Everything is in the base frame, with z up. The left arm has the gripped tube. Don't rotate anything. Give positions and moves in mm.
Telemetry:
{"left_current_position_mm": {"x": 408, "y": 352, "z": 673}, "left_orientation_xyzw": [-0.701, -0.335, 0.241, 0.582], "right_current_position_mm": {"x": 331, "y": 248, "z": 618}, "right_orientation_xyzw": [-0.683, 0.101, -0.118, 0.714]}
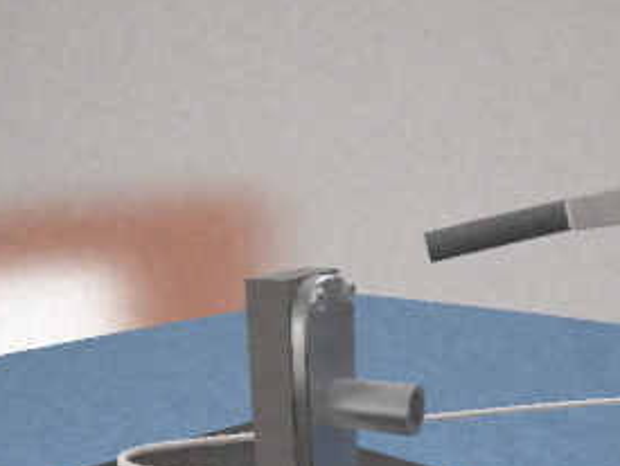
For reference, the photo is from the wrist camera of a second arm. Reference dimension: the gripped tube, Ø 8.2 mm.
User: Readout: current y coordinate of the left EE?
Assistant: 352 mm
